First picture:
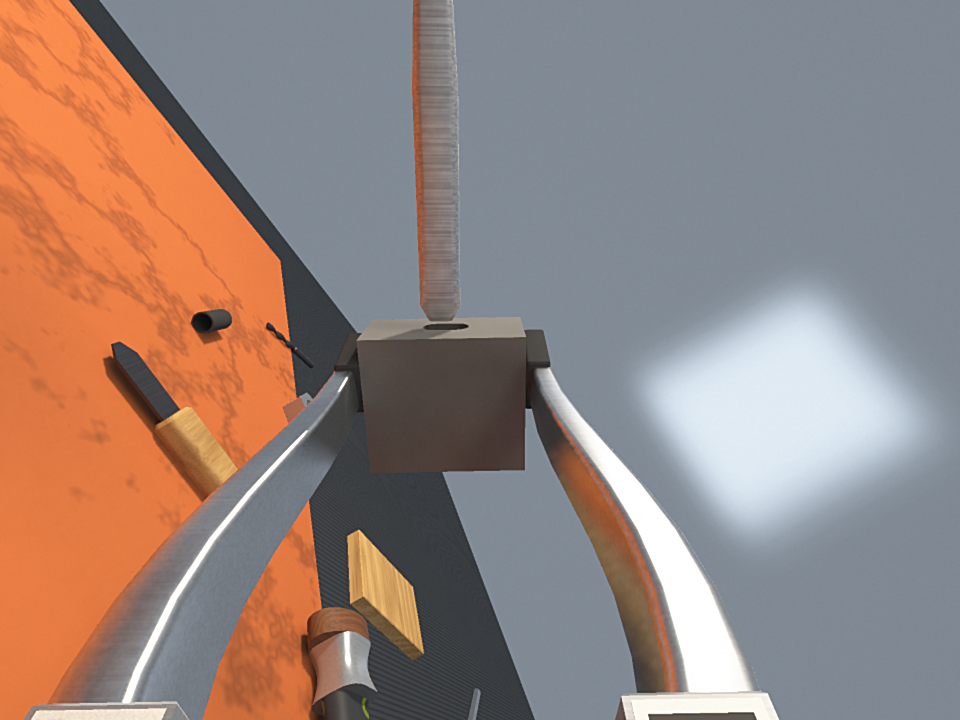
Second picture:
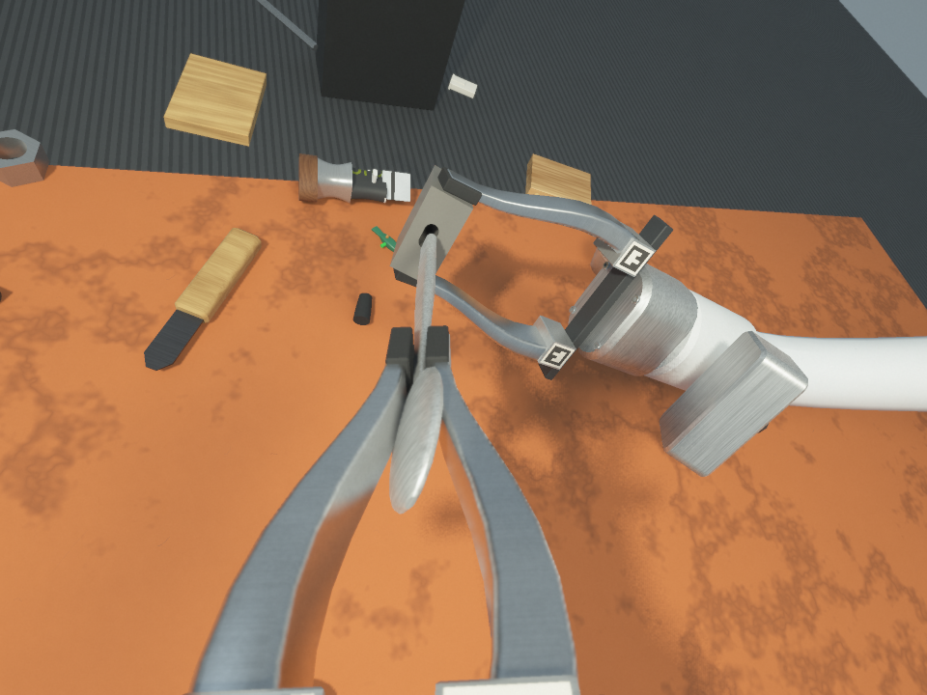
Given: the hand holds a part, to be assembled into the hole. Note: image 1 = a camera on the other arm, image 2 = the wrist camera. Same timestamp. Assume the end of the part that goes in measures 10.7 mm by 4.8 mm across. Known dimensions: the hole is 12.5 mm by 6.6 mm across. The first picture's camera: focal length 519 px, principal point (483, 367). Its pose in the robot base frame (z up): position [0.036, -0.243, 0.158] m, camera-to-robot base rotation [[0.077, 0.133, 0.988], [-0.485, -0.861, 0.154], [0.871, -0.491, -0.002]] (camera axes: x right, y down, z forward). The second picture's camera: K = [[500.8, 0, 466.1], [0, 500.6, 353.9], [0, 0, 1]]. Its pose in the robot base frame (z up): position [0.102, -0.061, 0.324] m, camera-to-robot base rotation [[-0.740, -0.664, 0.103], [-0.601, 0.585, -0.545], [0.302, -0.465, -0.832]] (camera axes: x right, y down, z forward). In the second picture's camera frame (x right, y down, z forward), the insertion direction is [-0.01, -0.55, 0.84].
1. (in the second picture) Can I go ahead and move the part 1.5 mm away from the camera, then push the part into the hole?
No. That move goes the wrong way. Turn the part 3 degrees clockwise, as seen from its rear end. Shift the part 1.5 mm towards the camera. Then slide it straight in.
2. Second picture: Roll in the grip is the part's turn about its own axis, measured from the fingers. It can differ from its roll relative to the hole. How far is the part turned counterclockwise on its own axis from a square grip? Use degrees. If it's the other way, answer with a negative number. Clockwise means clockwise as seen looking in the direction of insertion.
-28
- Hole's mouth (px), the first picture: (445, 326)
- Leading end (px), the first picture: (440, 319)
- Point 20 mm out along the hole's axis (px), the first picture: (442, 252)
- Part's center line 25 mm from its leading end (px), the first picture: (438, 224)
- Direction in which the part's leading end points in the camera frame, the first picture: [-0.01, 0.94, 0.35]
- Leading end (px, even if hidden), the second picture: (428, 241)
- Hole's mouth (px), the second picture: (428, 236)
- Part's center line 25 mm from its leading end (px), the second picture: (427, 262)
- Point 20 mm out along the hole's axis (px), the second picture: (426, 253)
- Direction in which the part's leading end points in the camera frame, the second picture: [-0.04, -0.54, 0.84]
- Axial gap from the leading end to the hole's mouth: 2.1 mm
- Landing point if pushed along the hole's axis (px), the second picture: (429, 239)
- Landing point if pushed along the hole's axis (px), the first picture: (441, 327)
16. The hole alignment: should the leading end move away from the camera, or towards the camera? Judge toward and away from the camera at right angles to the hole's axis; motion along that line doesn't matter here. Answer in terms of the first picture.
Away
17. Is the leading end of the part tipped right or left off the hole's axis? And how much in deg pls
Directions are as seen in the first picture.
1 degree left
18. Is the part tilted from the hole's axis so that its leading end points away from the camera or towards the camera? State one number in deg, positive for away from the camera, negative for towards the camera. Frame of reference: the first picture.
+1
